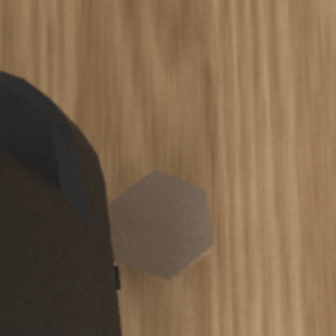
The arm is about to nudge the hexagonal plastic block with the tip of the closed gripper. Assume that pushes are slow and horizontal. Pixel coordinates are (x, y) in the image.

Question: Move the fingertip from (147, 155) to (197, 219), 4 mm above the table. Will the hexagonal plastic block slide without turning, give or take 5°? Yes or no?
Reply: No
